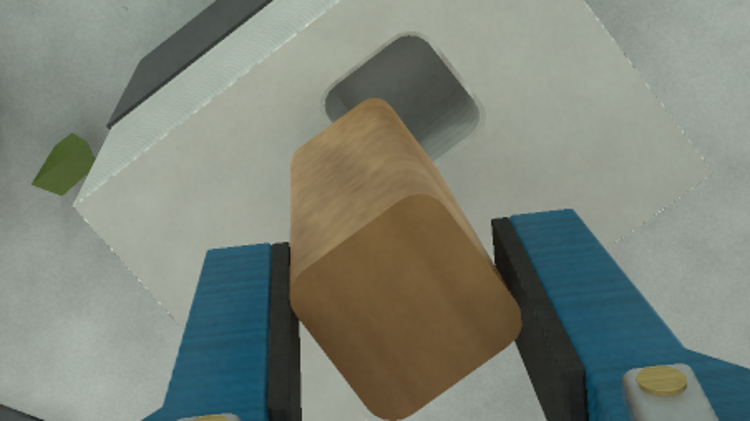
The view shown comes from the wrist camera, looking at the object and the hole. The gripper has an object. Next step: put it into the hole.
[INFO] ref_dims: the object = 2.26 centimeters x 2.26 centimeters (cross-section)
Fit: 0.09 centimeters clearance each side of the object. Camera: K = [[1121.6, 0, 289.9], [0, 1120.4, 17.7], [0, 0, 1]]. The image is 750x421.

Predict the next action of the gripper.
Swing the object's back end 7 degrees farther from the camera, pivoting on its tip. Move the object 10 mm right and 7 mm closer to the camera. Then push it straight in.
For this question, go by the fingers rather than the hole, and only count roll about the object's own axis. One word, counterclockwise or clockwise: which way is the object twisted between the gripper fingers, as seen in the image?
counterclockwise
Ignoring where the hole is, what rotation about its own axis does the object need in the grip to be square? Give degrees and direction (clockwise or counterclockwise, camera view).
30° clockwise
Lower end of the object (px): x=365, y=172
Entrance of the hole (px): x=402, y=112
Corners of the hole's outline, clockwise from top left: x=314, y=102, x=414, y=26, x=490, y=121, x=391, y=195
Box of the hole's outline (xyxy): [314, 26, 490, 195]
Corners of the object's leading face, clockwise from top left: x=282, y=160, x=378, y=89, x=449, y=184, x=353, y=254
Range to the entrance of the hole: 22.0 cm
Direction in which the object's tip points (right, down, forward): [0.00, -0.08, 1.00]
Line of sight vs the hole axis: 18 degrees
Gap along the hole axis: 8 mm
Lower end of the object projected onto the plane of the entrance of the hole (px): x=362, y=158
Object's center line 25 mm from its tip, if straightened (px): x=376, y=223
